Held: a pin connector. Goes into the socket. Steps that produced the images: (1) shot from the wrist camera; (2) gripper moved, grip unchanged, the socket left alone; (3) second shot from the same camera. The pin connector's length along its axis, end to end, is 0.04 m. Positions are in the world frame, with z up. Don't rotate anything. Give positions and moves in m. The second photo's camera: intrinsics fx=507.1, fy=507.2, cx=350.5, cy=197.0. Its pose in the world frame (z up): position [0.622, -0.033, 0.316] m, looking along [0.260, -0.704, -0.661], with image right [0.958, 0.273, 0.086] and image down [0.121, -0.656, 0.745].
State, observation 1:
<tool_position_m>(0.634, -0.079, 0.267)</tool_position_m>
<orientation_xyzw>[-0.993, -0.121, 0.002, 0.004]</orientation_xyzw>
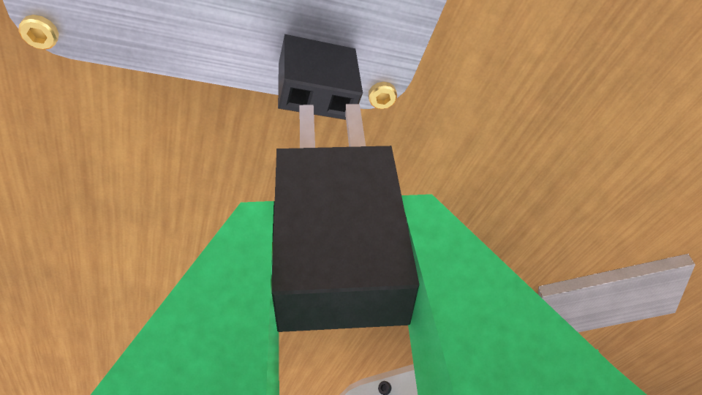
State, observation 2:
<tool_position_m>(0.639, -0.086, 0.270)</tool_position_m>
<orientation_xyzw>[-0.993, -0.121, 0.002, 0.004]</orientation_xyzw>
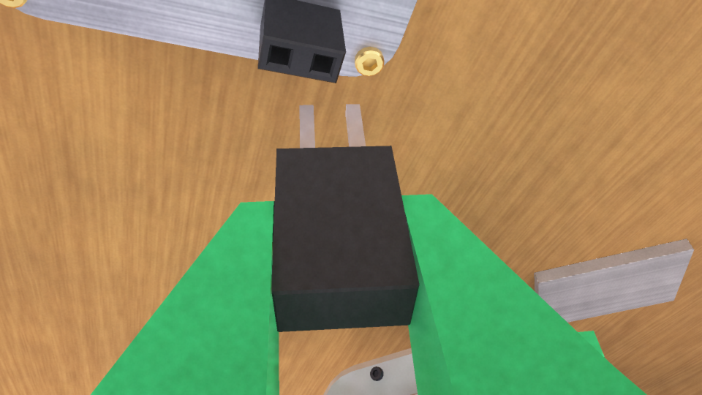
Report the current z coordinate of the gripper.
0.270 m

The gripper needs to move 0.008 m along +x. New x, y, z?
(0.647, -0.086, 0.270)

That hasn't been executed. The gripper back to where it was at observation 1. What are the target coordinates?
(0.634, -0.079, 0.267)
